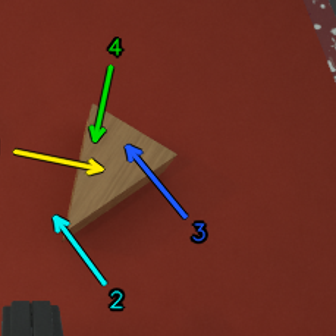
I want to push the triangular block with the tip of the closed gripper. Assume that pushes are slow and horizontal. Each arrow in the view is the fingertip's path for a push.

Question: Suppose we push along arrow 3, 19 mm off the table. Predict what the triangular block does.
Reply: It slides, and turns counterclockwise by about 40° (seen from above).
